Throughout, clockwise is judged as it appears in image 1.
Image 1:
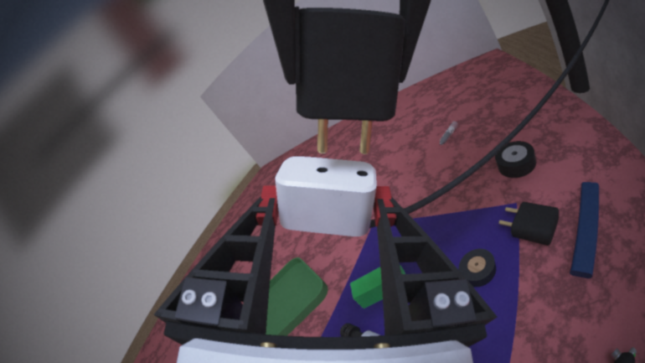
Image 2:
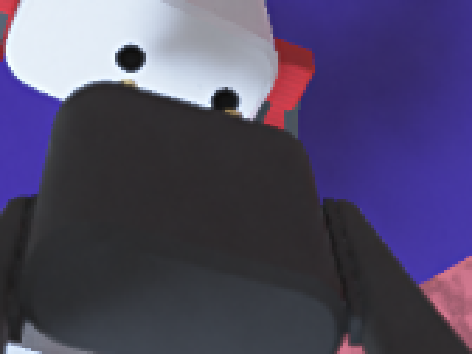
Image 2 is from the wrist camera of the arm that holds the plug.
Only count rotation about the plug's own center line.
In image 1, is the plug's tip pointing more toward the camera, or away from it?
away
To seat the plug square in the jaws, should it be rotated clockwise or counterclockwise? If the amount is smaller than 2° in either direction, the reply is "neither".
counterclockwise
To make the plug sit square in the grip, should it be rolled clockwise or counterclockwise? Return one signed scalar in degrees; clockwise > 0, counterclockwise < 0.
-16.5
